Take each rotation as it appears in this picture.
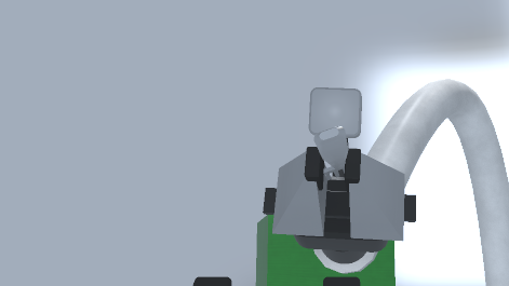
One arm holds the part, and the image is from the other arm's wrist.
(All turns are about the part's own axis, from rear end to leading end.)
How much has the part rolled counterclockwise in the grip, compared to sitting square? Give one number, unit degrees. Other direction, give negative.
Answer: 22.3
